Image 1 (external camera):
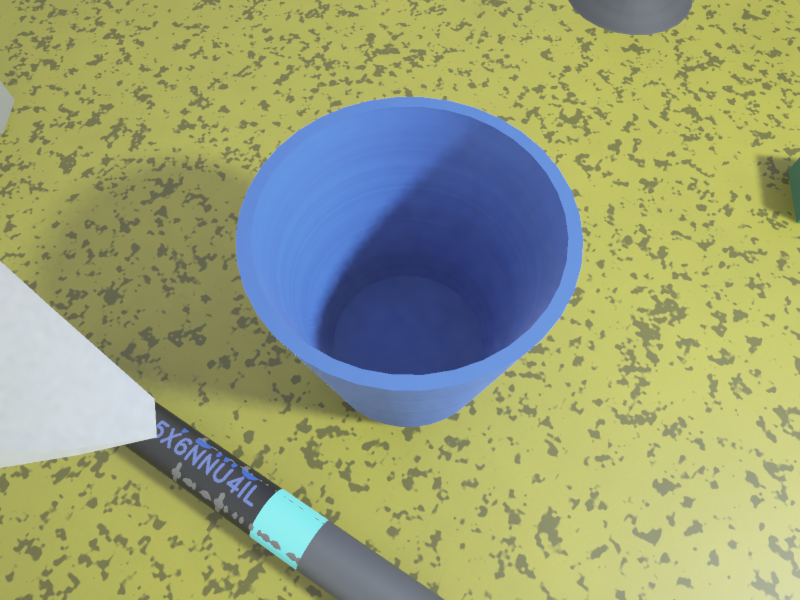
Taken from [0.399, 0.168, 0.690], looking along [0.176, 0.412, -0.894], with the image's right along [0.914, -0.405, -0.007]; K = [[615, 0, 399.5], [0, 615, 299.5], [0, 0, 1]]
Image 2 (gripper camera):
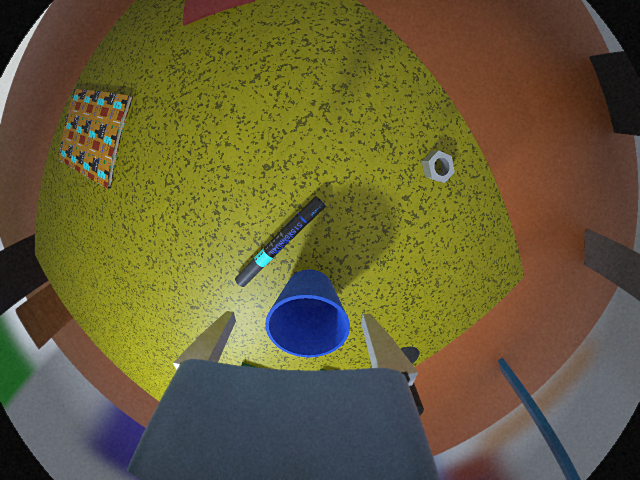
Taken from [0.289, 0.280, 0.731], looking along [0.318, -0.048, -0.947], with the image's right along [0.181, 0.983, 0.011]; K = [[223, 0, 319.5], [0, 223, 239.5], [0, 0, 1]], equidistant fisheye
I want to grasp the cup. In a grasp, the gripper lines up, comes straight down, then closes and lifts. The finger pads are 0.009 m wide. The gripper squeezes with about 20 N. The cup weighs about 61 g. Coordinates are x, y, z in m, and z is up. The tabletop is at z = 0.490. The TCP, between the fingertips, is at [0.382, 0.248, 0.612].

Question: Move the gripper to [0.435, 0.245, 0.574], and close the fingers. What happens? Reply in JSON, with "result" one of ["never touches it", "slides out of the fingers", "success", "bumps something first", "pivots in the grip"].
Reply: {"result": "never touches it"}

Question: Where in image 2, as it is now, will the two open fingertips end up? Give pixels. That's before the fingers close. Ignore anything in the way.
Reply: [263, 335] and [356, 335]

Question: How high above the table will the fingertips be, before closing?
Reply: 0.084 m
